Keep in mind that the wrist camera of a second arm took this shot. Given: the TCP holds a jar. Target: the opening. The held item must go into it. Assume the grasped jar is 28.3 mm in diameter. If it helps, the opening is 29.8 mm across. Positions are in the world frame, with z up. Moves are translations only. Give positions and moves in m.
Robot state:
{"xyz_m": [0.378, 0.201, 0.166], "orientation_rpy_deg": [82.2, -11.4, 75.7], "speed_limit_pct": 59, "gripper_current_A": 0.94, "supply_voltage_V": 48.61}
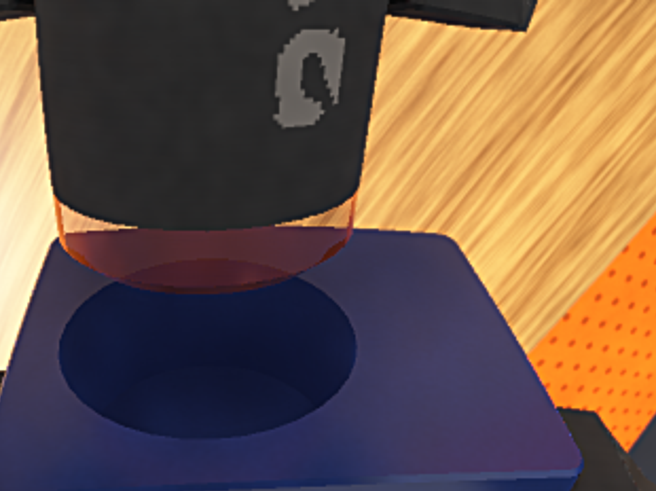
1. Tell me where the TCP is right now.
[0.378, 0.201, 0.166]
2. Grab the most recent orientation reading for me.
[82.2, -11.4, 75.7]
